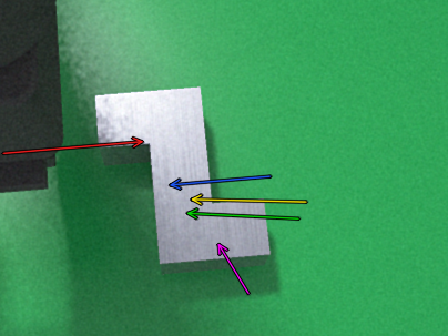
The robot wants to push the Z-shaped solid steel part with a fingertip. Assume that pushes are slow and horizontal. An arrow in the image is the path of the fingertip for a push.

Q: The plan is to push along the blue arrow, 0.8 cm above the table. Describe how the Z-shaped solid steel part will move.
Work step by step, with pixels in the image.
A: The push goes from [270, 176] to [171, 184].
In the image, it goes mostly left.
The center of mass is at [180, 181].
The push's line passes through the center of mass.
Pushing left, through the center of mass, slides it with almost no turn.
Answer: It slides along with almost no turn.
